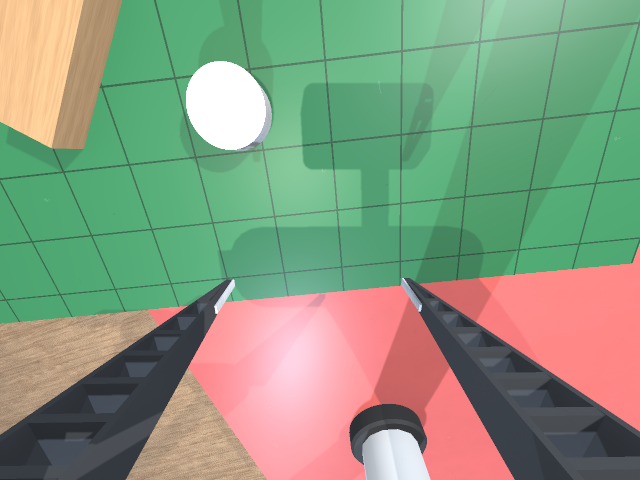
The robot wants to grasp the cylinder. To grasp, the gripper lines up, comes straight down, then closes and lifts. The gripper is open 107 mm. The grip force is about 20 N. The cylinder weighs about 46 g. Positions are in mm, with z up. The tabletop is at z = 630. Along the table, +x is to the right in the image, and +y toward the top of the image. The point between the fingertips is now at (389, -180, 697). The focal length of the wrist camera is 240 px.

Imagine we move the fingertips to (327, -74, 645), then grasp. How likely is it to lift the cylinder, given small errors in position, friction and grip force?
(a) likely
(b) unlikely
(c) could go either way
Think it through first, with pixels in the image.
Open fingertips: (152, 111) and (305, 111)
Their height above the table: 15 mm
Way in: clear.
The fingers overlap it by 9 mm from their tips.
Width at the pads: 51 mm
Once gripped, the pads press on it head-on.
Weight: about 46 g
Center of mass: (232, 110), 1 mm horizontally from the middle of where it's gripped
The pads can hold that.
Answer: a

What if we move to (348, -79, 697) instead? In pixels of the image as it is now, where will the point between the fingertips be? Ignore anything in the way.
(234, 105)

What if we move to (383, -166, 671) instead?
(309, 247)

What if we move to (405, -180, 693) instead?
(341, 278)

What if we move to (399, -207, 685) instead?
(331, 306)

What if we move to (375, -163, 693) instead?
(295, 256)

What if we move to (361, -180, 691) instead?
(276, 277)

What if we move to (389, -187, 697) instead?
(318, 292)
